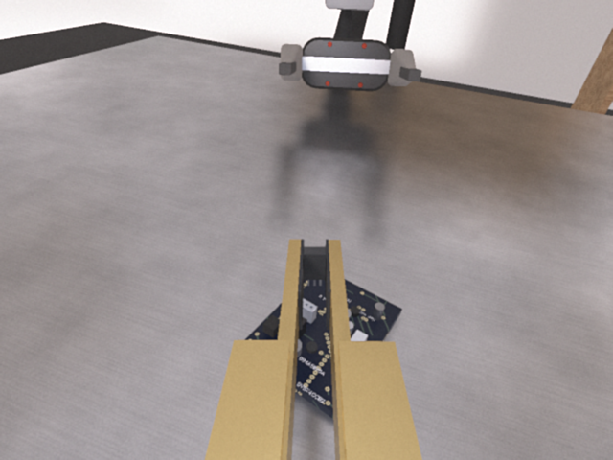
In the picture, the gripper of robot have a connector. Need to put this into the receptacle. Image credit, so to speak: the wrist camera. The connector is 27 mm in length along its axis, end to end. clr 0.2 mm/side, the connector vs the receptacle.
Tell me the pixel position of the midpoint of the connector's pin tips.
[314, 284]
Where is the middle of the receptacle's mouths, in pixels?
[306, 304]
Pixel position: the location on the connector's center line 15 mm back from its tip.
[314, 266]
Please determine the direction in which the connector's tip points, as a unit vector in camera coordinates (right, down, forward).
[0.01, 0.61, 0.79]
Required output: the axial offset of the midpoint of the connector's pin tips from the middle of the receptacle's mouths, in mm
15
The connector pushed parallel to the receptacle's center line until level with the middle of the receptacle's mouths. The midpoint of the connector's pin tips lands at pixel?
[311, 306]
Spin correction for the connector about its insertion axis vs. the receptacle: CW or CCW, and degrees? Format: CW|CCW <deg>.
CW 34
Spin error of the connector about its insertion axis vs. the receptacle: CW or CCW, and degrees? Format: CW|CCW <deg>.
CCW 34
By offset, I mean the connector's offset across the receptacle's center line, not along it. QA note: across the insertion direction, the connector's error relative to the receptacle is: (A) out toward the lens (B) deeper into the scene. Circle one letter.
A
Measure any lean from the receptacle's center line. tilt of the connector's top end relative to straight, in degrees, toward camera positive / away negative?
+15°
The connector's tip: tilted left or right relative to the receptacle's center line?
right
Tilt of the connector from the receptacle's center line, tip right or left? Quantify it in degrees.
4° right
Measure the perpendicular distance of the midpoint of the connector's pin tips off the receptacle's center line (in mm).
3
